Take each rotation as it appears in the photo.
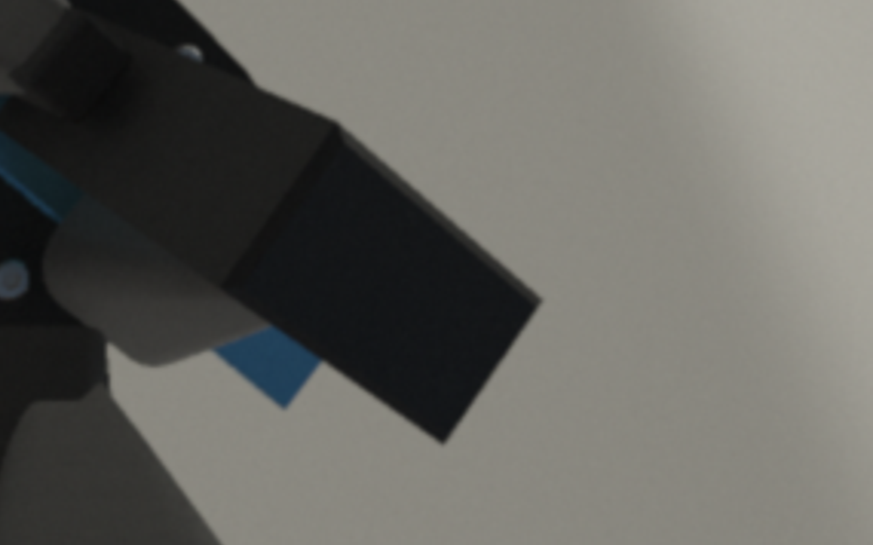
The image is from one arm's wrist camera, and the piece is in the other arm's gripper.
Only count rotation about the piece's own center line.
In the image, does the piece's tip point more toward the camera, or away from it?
Toward

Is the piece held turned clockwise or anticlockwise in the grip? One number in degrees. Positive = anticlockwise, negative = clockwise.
5

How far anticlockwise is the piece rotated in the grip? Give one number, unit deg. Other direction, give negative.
5
